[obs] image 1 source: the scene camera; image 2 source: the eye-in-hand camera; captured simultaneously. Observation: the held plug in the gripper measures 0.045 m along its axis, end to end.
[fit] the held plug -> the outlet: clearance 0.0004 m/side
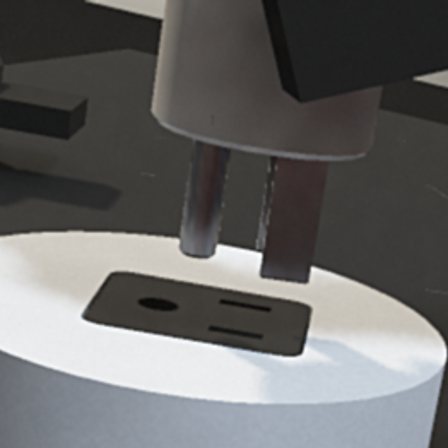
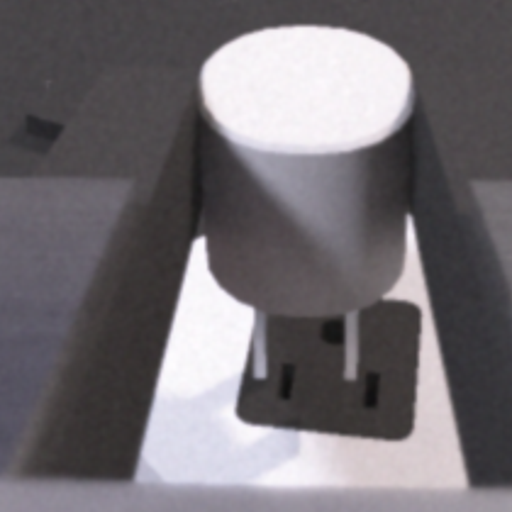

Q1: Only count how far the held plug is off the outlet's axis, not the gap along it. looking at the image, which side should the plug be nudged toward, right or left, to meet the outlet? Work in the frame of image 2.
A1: right

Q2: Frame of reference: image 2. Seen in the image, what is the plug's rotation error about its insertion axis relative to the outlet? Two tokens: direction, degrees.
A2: anticlockwise 7

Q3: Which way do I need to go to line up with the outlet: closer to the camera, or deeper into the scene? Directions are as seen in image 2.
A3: Deeper into the scene.
